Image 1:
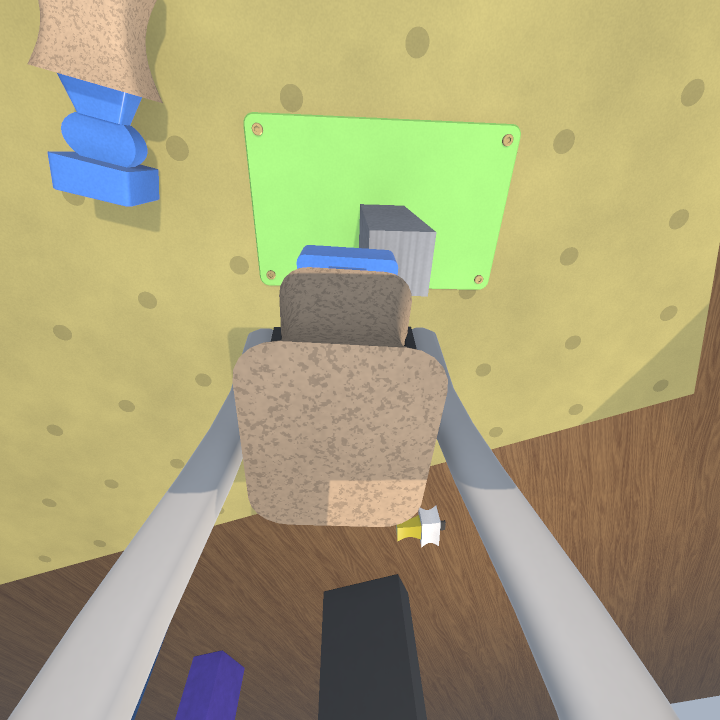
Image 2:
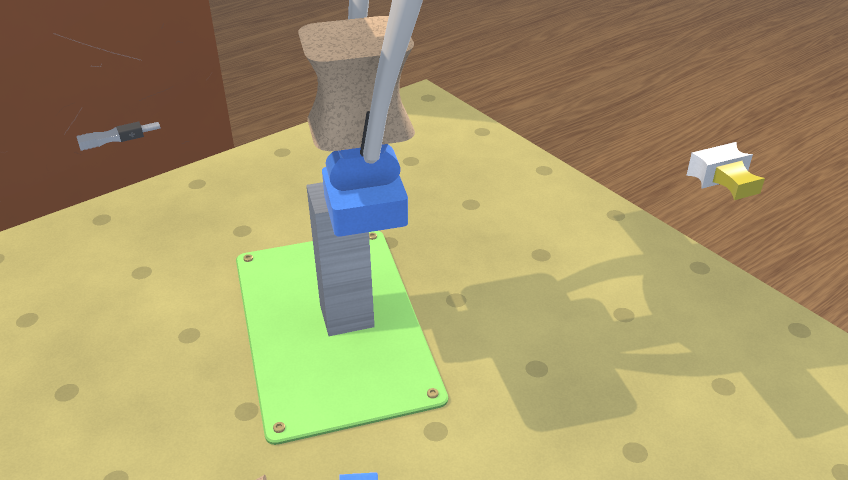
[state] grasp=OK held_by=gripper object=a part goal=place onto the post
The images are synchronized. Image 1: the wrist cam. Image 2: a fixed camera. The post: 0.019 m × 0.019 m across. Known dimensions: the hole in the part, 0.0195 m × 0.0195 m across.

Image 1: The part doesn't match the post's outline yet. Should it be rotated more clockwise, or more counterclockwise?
It should be rotated more counterclockwise.
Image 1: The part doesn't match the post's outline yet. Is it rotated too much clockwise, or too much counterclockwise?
It's rotated too much clockwise.
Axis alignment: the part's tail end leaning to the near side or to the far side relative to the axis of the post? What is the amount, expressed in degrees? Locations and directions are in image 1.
1 degree to the near side
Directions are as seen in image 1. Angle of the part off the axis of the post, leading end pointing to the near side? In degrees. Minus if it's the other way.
-1
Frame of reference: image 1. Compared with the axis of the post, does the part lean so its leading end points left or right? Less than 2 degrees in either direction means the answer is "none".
none
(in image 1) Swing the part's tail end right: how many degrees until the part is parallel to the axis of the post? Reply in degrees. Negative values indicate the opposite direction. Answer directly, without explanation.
1
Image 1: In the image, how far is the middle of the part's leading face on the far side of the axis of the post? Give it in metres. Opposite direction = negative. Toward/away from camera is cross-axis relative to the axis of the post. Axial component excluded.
0.003
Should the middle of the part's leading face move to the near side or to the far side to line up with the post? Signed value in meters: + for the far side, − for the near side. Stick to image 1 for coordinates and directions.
-0.003
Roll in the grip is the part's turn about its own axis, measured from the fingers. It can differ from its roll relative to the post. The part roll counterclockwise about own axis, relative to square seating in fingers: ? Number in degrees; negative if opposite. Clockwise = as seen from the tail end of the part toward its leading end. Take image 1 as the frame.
-3
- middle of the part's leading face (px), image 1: [346, 291]
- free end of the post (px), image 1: [400, 265]
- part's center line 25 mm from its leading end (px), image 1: [344, 326]
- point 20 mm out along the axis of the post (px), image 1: [411, 286]
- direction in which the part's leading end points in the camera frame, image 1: [-0.02, -0.50, 0.87]
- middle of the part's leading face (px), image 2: [365, 209]
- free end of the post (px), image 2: [336, 194]
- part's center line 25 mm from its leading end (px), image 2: [362, 150]
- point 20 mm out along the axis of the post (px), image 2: [332, 148]
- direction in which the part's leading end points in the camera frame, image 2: [0.00, 0.77, 0.64]
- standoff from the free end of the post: 0.003 m
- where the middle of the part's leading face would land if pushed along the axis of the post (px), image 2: [365, 215]
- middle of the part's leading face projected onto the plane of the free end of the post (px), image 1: [346, 288]
